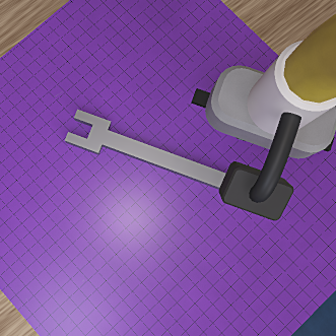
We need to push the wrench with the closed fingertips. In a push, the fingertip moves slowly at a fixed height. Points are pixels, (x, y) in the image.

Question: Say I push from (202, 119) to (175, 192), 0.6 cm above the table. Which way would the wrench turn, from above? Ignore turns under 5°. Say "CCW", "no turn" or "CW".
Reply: CW
